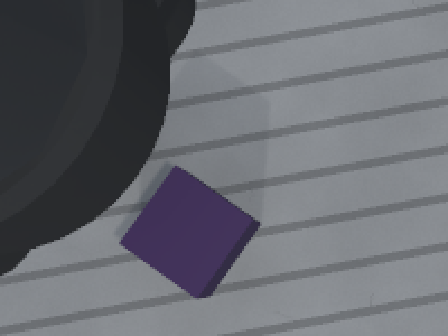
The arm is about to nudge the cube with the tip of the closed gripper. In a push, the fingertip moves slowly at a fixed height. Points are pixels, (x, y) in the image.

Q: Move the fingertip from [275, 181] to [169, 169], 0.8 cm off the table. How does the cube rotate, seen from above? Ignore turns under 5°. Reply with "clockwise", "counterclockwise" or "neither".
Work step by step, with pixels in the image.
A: In the image, it goes mostly left.
The center of mass is at [193, 233].
The push's line passes above the center of mass.
Pushing left, above the center of mass, turns it counterclockwise.
Answer: counterclockwise
